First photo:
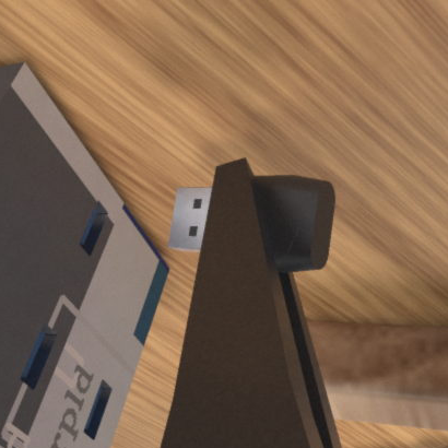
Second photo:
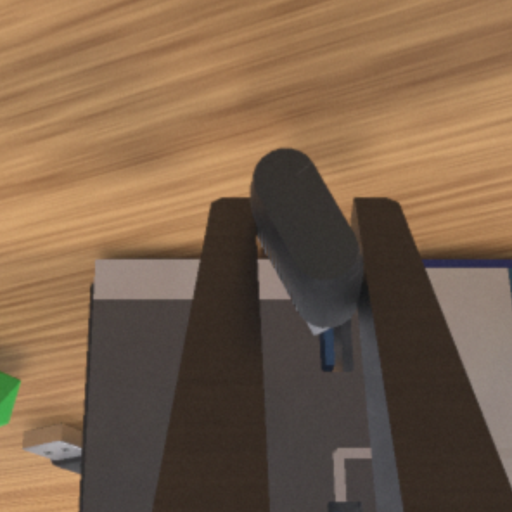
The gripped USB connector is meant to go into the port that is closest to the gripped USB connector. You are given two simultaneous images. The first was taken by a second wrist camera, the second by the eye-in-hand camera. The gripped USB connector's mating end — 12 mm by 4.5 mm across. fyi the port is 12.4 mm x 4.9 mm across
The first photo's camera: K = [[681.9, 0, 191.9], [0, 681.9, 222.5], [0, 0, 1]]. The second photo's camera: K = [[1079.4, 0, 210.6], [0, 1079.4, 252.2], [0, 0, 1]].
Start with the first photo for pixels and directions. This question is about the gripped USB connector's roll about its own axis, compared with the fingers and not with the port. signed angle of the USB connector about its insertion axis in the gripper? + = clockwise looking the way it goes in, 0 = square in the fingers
-27°
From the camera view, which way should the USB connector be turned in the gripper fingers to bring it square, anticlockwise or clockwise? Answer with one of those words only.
clockwise
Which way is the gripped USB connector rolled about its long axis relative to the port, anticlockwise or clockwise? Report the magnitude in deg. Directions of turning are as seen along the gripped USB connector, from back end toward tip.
Anticlockwise, 26°
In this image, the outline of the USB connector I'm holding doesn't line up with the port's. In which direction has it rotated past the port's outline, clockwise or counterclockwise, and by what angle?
Counterclockwise, 26°.
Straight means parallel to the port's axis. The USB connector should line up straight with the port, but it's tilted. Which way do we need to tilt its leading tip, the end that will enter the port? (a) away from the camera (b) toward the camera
b
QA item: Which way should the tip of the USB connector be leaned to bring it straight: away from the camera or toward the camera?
The tip should be leaned 10° toward the camera.
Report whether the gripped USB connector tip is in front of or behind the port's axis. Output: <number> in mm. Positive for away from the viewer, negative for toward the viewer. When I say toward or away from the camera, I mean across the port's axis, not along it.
-7
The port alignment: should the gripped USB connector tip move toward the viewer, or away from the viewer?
Away
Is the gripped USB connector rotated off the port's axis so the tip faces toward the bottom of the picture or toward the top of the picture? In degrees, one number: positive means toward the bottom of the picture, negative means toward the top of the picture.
-4
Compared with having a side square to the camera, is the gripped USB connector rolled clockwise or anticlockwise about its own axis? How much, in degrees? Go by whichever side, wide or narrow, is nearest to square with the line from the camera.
Clockwise, 11°
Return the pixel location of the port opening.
(94, 228)
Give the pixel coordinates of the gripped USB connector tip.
(178, 219)
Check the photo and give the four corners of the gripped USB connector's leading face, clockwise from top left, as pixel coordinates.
(176, 186), (190, 191), (181, 251), (166, 247)
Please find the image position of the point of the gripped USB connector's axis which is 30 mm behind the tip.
(318, 224)
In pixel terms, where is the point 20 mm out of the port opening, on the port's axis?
(173, 224)
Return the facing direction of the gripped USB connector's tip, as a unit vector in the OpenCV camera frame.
[-0.79, -0.04, 0.61]
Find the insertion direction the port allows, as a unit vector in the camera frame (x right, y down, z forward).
[-0.89, 0.04, 0.46]
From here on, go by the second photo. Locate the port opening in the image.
(335, 332)
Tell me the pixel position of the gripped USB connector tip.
(307, 287)
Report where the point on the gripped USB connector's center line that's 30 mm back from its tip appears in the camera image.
(304, 215)
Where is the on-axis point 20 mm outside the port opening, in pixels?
(350, 277)
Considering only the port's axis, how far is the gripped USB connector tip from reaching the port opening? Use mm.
25 mm
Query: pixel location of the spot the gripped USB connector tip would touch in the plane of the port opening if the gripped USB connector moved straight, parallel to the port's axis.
(293, 357)
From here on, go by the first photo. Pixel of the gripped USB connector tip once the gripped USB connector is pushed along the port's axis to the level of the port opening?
(73, 224)
